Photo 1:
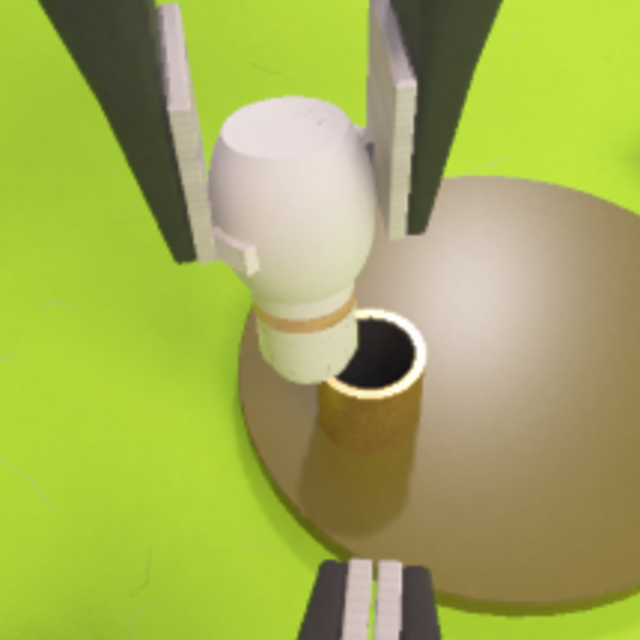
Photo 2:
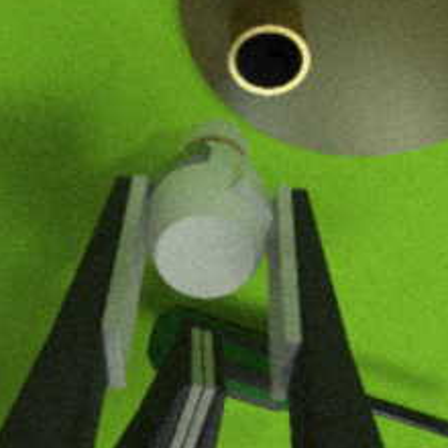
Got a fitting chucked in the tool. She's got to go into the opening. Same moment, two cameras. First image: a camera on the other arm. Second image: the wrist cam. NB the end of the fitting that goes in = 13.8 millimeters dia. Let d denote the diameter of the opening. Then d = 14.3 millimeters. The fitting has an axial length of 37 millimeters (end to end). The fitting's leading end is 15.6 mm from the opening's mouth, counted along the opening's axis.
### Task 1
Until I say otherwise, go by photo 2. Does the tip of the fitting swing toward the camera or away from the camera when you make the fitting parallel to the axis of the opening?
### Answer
toward
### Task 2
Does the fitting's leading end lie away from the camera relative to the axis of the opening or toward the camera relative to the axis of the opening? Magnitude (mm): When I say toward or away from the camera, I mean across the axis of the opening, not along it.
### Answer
10.5 mm away
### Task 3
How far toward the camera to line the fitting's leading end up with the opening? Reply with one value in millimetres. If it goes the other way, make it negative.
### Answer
10.5
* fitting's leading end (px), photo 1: [310, 357]
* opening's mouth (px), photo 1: [369, 352]
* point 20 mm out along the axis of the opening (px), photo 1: [370, 270]
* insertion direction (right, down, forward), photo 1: [-0.02, 0.63, 0.77]
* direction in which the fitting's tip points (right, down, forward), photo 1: [0.03, 0.77, 0.64]
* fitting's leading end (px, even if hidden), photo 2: [215, 141]
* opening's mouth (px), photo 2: [268, 61]
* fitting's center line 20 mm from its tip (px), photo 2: [210, 195]
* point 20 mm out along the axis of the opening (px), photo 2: [272, 115]
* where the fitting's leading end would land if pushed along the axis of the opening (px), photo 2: [218, 98]
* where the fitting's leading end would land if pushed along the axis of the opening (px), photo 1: [315, 418]
